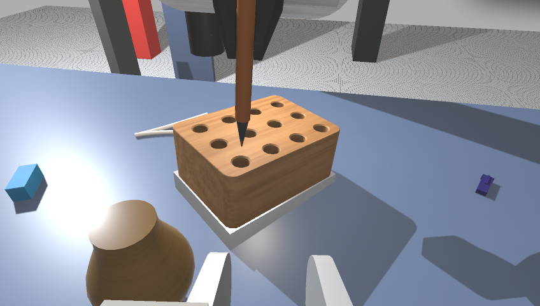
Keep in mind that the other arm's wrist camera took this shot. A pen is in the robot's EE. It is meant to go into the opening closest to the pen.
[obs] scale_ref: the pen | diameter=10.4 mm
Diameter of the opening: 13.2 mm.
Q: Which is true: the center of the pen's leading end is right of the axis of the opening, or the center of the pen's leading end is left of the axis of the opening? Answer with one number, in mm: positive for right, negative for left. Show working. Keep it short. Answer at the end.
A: Leading end at x=241, y=146, opening at x=241, y=161
Gap along the axis ≈ 12.7 mm
Pushed straight in, it lands at x=241, y=160
Its miss has a component of 0.4 px right
Scale that way ≈ 1.35 px/mm
Offset = 0.4 / 1.35 = 0.3 mm
=> 0.3
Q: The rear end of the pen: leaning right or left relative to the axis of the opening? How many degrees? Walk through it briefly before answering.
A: Leading end at x=241, y=146
50 mm back along its center line: x=243, y=80
If it were straight, that would be at x=242, y=79
The difference has a component of 1.2 px right
At about 1.6 px/mm, that's 1.2 / 1.6 = 0.7 mm
Its rear end leans asin(0.7 / 50) = 1° that way, so its leading end points left
=> 1° right
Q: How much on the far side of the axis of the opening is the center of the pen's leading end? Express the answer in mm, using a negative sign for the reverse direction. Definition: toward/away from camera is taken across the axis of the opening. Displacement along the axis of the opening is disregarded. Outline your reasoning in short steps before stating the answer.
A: Leading end at x=241, y=146, opening at x=241, y=161
Gap along the axis ≈ 12.7 mm
Pushed straight in, it lands at x=241, y=160
Its miss has a component of 0.9 px away from the camera
Scale that way ≈ 0.79 px/mm
Offset = 0.9 / 0.79 = 1.1 mm
=> 1.1
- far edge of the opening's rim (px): x=241, y=156
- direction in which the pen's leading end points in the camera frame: [-0.08, 0.81, 0.58]
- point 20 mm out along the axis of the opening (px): x=241, y=138
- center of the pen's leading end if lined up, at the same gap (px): x=241, y=146
